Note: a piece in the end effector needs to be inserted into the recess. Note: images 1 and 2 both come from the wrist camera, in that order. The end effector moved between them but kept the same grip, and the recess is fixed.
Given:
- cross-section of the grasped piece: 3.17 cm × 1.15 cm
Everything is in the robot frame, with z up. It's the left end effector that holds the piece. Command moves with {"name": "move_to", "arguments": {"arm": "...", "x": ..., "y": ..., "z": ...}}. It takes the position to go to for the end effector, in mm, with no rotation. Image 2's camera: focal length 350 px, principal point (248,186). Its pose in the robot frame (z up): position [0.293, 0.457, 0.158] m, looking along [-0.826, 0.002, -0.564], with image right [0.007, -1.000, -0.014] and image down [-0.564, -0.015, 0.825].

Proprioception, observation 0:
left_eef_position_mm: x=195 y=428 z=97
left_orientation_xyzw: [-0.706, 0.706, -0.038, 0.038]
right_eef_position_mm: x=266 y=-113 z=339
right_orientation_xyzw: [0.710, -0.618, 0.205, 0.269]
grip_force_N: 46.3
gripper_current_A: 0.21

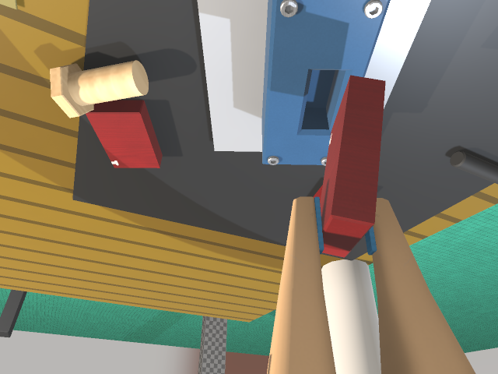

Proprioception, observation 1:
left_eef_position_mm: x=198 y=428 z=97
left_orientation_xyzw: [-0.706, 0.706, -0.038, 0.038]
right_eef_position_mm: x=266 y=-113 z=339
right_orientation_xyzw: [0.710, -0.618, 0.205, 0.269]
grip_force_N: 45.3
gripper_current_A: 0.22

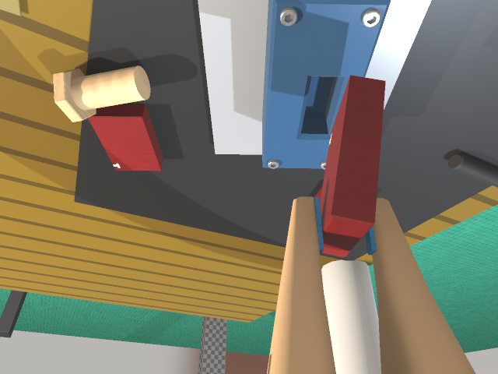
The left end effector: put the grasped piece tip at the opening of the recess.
{"name": "move_to", "arguments": {"arm": "left", "x": 180, "y": 435, "z": 79}}
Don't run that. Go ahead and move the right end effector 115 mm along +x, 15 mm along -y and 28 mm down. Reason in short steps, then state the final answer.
Now at x=266 y=-113 z=339
Move by x=115 y=-15 z=-28
x: 266 + 115 = 381
y: -113 - 15 = -128
z: 339 - 28 = 311
=> {"name": "move_to", "arguments": {"arm": "right", "x": 381, "y": -128, "z": 311}}
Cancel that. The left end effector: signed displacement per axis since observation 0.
x=3 y=0 z=0
